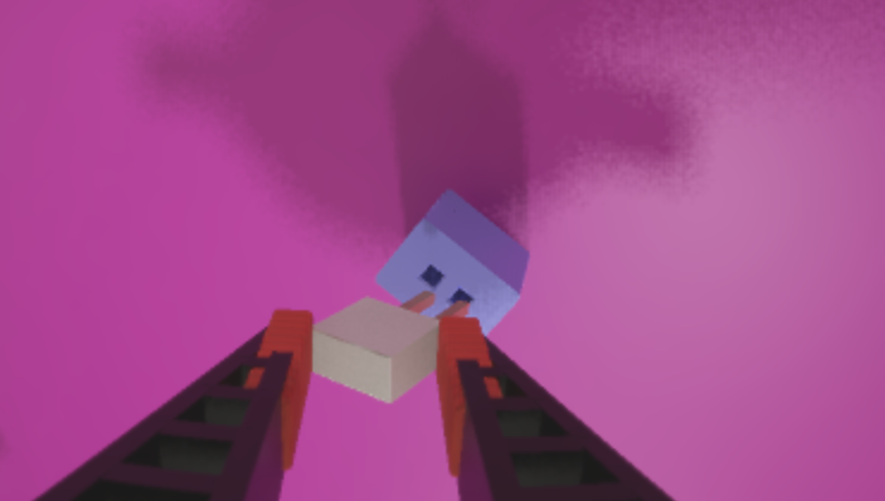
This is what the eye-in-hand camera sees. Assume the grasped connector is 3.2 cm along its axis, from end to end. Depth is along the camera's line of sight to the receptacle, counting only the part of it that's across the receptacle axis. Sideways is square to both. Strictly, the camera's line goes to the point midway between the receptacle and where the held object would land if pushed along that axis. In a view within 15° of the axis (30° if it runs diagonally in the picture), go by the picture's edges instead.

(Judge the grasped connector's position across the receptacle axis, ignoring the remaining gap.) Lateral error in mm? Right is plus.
1.4 mm
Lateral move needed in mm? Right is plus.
-1.4 mm
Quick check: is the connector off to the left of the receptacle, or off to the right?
It's off to the right.
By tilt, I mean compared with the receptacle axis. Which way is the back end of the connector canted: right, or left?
It's canted left.
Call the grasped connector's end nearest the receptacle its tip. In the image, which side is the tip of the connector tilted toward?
Right
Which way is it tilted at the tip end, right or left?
right
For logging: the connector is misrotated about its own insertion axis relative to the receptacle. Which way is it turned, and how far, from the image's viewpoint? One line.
counterclockwise 34 degrees
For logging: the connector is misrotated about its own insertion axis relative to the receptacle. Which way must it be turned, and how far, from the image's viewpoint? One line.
clockwise 34 degrees
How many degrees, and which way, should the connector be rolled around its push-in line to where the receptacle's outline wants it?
34° clockwise.
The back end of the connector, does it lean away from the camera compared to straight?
Yes
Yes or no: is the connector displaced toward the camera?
Yes
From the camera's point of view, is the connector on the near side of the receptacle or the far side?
The near side.
